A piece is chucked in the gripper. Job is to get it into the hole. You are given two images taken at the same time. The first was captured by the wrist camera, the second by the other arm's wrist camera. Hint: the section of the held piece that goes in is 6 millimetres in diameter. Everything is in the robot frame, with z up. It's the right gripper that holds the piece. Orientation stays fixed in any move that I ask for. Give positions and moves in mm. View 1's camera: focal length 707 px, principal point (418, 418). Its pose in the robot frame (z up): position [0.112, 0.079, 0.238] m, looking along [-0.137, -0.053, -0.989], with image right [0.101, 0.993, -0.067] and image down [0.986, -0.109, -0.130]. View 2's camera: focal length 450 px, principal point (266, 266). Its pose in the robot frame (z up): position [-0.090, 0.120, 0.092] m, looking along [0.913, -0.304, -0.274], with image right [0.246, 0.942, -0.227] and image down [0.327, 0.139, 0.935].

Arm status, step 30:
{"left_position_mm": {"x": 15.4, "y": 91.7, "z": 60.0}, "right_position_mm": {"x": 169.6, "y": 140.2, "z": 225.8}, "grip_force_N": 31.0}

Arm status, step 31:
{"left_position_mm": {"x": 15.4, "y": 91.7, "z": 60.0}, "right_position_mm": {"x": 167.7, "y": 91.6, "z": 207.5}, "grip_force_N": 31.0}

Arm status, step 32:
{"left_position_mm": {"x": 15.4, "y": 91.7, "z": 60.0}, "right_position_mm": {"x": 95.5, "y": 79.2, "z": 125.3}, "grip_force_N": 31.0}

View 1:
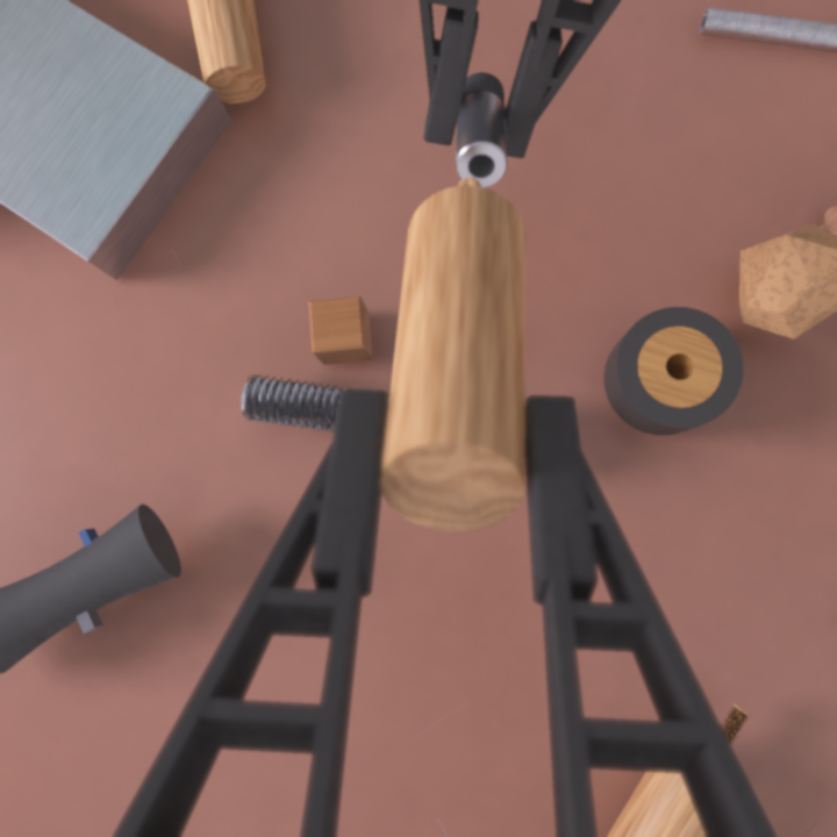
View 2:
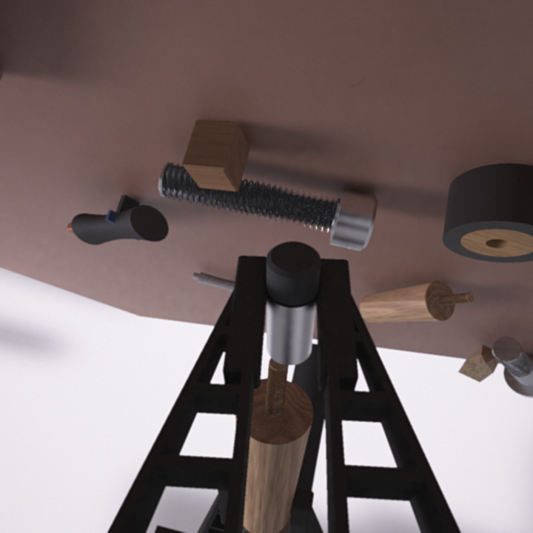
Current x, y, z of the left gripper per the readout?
{"x": 15.4, "y": 91.7, "z": 60.0}
